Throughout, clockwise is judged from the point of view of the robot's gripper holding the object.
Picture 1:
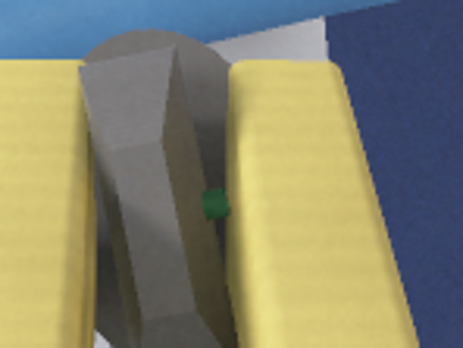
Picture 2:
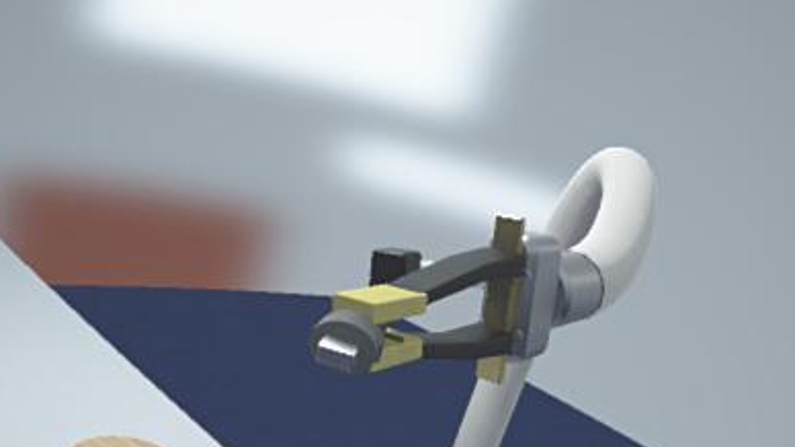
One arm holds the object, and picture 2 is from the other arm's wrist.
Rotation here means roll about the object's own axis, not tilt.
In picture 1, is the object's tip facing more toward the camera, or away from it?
Away
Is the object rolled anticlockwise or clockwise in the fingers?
Anticlockwise
